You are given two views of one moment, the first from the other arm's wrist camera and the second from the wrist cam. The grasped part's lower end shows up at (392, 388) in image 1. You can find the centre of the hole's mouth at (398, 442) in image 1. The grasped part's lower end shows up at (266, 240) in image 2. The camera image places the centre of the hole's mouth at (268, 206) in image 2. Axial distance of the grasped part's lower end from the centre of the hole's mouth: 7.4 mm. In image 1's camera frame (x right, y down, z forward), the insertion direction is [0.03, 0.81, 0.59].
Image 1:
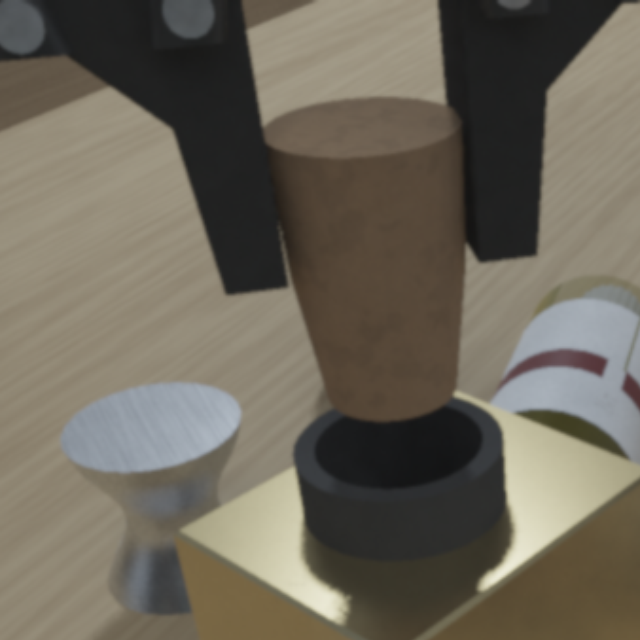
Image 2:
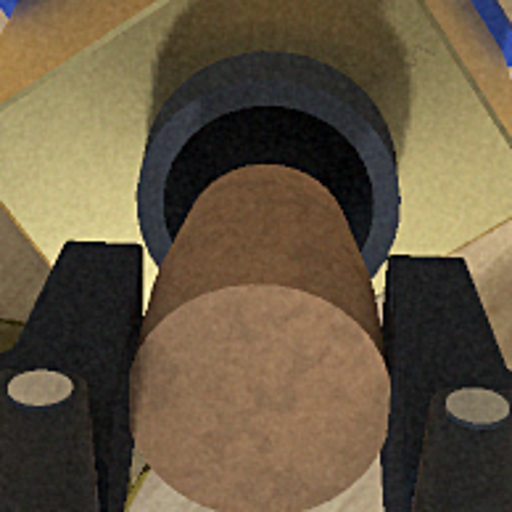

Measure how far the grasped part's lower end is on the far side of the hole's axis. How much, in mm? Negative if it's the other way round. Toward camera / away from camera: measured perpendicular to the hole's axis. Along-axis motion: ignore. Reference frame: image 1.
0.5

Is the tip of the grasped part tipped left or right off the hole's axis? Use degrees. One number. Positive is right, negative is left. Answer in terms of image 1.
0.1

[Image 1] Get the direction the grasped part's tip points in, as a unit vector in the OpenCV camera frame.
[0.03, 0.81, 0.58]

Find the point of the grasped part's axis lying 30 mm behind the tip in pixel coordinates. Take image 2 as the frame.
(259, 395)

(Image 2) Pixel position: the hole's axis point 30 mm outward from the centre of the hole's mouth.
(261, 345)

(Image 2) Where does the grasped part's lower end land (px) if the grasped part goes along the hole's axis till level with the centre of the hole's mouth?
(268, 210)

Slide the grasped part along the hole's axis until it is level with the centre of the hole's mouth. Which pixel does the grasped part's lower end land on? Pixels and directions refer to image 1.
(398, 440)
